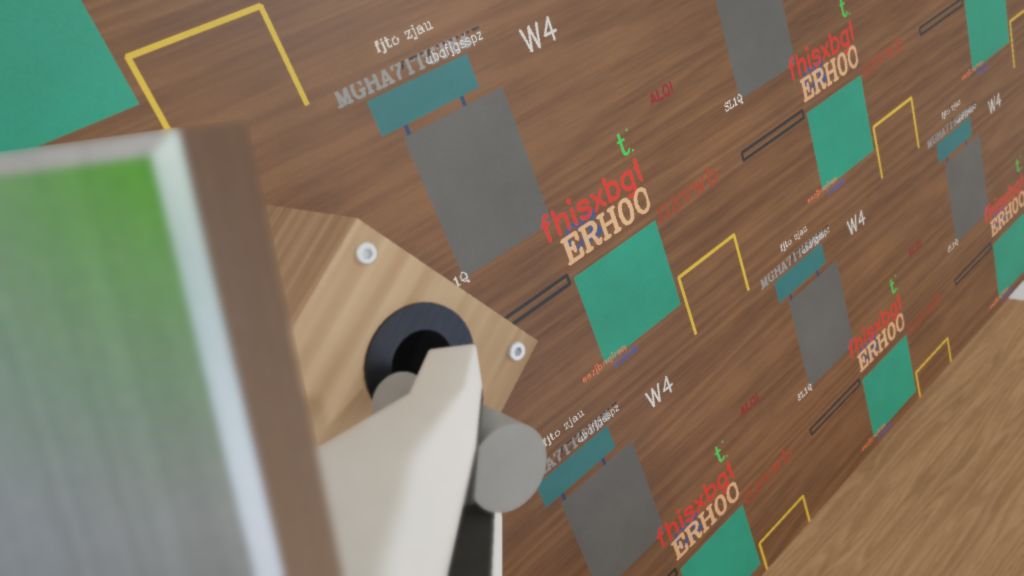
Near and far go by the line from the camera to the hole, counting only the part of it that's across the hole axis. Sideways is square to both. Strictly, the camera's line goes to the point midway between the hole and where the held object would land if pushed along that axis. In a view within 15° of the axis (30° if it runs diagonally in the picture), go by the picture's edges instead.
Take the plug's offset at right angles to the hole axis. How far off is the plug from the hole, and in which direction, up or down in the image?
9.9 mm down
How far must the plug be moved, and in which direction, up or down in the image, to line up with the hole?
9.9 mm up
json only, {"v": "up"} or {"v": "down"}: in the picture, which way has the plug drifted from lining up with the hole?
{"v": "down"}
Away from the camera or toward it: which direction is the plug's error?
Toward the camera.
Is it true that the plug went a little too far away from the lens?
No
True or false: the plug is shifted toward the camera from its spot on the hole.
True
